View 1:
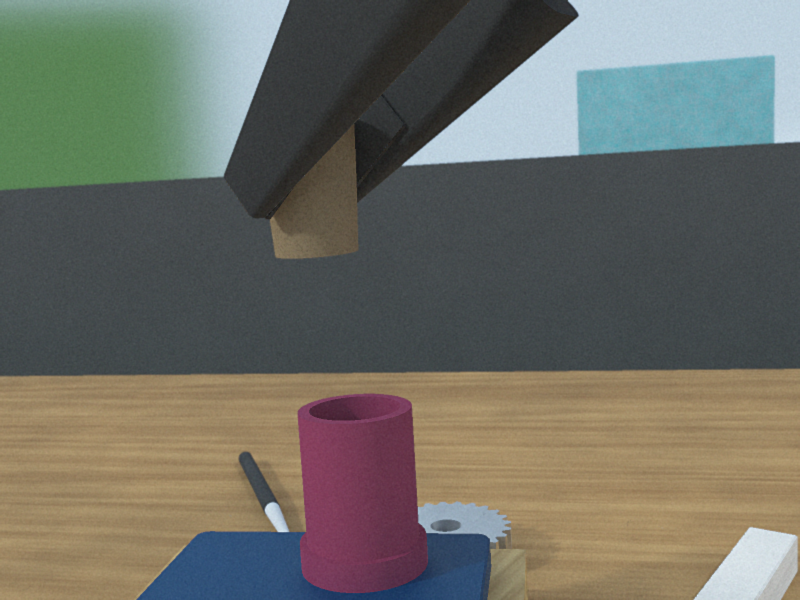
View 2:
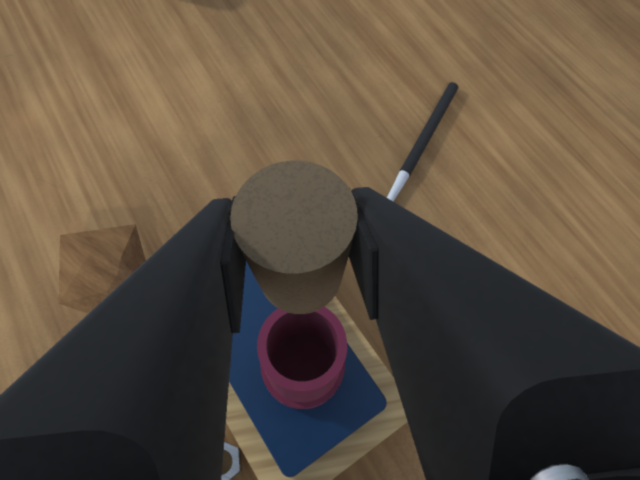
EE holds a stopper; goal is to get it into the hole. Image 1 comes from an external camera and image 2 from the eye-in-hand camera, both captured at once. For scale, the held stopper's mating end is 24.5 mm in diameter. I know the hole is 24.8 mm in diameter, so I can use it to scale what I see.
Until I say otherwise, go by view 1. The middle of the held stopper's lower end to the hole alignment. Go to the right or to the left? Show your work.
Leading end at (317, 253), hole at (354, 407)
Gap along the axis ≈ 42.0 mm
Pushed straight in, it lands at (327, 403)
Its miss has a component of 26.7 px to the left
Scale that way ≈ 3.65 px/mm
Offset = 26.7 / 3.65 = 7.3 mm
Final answer: Right
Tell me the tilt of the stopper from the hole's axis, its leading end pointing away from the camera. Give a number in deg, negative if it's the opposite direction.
1
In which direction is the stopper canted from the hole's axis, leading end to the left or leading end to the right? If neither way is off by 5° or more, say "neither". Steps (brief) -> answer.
Leading end at (317, 253)
20 mm back along its center line: (310, 178)
If it were straight, that would be at (311, 178)
The difference has a component of 1.4 px to the left
At about 3.74 px/mm, that's 1.4 / 3.74 = 0.4 mm
Its top leans asin(0.4 / 20) = 1° that way, so its leading end points to the right
Final answer: neither
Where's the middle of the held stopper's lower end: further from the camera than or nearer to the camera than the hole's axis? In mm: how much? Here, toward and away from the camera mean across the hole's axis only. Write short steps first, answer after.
Leading end at (317, 253), hole at (354, 407)
Gap along the axis ≈ 42.0 mm
Pushed straight in, it lands at (327, 403)
Its miss has a component of 6.8 px further from the camera
Scale that way ≈ 0.92 px/mm
Offset = 6.8 / 0.92 = 7.4 mm
Final answer: Further, 7.4 mm
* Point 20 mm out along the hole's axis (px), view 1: (349, 335)
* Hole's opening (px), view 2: (302, 344)
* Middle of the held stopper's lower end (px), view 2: (300, 274)
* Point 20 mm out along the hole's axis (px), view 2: (302, 330)
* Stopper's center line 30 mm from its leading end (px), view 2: (295, 226)
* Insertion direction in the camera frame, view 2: [-0.03, 0.41, 0.91]
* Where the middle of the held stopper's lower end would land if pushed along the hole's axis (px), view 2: (301, 314)
